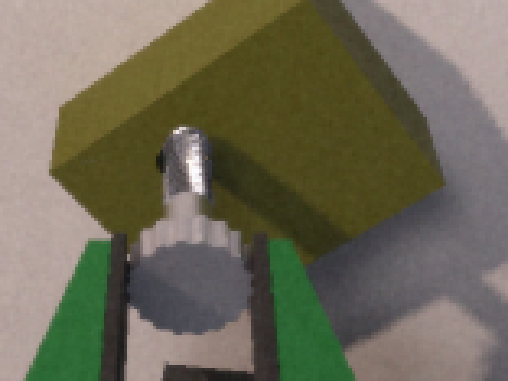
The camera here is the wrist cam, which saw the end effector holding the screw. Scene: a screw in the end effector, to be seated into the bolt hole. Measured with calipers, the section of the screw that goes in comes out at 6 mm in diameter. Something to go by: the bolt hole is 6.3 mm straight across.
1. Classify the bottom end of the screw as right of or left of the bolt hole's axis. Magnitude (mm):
right, 1.0 mm

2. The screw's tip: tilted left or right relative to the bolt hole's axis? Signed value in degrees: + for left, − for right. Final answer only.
1

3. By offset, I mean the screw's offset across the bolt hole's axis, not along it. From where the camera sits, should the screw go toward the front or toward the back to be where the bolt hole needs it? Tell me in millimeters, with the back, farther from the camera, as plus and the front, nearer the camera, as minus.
+4.0 mm

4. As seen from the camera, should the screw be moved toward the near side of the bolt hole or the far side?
far

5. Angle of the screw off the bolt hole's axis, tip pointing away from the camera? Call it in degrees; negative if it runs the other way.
-4

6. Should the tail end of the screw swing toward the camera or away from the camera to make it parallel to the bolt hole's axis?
toward

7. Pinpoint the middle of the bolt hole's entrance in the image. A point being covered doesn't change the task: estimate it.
(179, 161)

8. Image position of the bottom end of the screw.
(187, 145)

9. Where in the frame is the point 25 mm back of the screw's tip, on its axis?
(190, 274)

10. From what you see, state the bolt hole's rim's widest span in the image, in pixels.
47 px

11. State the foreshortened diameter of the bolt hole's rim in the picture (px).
40 px

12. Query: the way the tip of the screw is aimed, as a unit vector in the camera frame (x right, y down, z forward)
[-0.01, -0.69, 0.72]

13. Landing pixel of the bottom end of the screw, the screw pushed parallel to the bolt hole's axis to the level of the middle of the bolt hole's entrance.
(187, 135)
